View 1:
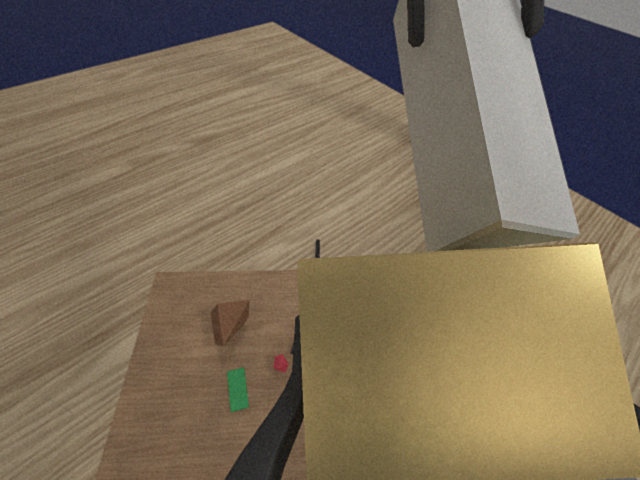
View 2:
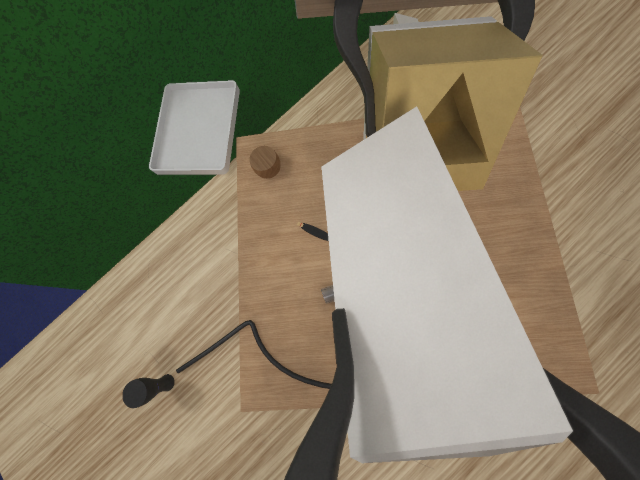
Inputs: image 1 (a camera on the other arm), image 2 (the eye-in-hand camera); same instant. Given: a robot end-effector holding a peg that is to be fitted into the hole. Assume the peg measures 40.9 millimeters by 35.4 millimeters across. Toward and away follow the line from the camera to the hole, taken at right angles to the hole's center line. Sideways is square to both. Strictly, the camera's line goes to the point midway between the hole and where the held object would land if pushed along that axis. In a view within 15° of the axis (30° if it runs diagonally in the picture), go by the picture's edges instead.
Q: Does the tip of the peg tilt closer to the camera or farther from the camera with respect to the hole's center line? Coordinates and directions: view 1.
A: Closer

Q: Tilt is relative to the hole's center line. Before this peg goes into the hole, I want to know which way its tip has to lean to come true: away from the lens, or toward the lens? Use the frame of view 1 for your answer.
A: Away from the lens

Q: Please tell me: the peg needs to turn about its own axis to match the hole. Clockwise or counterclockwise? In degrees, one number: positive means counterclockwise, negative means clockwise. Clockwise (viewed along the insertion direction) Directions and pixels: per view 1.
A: 27

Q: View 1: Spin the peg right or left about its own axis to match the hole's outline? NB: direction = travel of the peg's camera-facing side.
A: Right

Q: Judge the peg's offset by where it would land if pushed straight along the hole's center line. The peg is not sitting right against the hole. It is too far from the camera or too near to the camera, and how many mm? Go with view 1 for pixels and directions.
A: Too far from the camera, by 12 mm.

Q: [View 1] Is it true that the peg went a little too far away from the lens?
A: Yes

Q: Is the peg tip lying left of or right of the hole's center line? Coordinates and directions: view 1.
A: Right

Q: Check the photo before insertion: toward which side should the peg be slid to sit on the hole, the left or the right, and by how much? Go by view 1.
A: The left, 24 mm

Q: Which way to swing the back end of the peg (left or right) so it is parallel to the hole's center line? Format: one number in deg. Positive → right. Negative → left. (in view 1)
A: 1

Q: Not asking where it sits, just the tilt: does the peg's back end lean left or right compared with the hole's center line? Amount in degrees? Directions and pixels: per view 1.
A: Left, 1°

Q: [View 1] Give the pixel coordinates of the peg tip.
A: x=498, y=243

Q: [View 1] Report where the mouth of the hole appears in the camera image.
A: x=404, y=266

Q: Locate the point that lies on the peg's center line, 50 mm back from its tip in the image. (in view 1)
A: x=467, y=84

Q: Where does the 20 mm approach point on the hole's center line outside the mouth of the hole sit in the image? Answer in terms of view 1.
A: x=396, y=193

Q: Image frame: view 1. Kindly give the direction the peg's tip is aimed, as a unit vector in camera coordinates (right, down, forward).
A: [0.07, 0.97, -0.22]

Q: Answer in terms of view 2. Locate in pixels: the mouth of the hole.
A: x=444, y=139

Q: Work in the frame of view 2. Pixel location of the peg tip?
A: x=379, y=157

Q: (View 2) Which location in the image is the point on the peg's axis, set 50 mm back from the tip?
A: x=409, y=260

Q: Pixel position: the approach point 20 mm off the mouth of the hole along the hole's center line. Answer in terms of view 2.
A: x=461, y=170

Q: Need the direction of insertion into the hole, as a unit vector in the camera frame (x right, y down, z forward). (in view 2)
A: [-0.05, -0.76, 0.64]

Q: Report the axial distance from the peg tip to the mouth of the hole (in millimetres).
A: 5 mm

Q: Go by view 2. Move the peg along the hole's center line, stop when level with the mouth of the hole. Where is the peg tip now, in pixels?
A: x=377, y=149

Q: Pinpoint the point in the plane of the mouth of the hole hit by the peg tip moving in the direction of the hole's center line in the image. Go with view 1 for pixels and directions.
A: x=501, y=262

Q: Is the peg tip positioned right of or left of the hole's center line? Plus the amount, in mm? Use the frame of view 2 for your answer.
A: Left, 25 mm

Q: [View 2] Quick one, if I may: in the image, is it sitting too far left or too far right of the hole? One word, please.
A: left
